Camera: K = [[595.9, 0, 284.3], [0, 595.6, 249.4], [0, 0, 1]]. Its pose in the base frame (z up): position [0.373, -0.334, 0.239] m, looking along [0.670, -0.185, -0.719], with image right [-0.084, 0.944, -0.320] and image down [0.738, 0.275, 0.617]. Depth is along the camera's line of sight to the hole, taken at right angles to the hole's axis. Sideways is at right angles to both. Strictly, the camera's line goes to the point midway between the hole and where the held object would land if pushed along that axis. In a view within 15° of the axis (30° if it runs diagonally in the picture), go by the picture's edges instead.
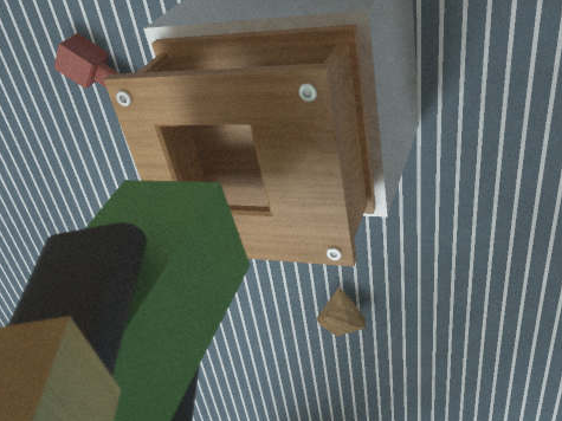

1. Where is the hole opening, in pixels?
[214, 171]
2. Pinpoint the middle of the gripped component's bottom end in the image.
[190, 221]
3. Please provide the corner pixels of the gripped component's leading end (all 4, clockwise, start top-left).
[131, 180], [219, 182], [247, 259], [166, 253]
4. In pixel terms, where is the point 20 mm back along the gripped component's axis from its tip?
[156, 274]
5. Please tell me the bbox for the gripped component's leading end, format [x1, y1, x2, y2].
[131, 180, 247, 259]
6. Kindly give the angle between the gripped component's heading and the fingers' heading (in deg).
19.2
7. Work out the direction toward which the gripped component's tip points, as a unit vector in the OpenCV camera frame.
[0.32, -0.68, 0.65]
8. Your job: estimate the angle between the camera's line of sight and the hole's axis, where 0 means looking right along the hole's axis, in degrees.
41.3
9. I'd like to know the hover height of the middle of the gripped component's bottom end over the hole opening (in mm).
25.5
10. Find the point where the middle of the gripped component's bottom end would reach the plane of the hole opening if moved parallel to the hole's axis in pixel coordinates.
[227, 171]
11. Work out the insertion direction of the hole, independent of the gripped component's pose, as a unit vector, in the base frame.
[0.00, 0.00, -1.00]
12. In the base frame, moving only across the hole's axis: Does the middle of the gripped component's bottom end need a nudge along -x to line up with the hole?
No
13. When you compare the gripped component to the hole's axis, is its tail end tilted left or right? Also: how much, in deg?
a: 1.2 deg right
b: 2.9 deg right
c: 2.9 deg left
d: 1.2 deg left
b
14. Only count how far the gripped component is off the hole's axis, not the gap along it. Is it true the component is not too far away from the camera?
Yes
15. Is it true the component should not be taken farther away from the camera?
No
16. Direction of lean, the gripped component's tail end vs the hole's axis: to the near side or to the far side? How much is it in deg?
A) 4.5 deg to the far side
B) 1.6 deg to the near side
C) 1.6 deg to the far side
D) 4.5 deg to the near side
A
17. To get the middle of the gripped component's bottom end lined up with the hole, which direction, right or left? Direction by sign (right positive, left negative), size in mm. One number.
-3.1
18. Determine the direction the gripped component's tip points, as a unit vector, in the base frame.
[-0.09, -0.01, -1.00]
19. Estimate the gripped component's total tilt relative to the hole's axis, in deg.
5.4
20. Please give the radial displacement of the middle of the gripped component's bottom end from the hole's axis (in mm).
4.4
